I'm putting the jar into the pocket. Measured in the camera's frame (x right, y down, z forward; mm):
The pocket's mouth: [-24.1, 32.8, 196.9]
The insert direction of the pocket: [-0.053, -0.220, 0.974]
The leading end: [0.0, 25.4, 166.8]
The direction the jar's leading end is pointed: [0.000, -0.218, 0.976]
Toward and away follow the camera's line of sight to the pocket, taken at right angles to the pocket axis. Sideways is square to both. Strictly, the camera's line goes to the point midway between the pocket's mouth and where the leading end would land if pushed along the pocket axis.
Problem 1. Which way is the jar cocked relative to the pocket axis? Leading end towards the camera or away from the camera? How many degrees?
0 degrees
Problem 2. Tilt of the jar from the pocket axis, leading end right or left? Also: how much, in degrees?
Right, 3 degrees
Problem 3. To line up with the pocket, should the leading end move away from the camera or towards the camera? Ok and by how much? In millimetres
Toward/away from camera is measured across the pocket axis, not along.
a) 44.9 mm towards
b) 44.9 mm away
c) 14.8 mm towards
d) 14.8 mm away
d
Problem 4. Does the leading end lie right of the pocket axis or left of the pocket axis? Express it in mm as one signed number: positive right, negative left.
22.0
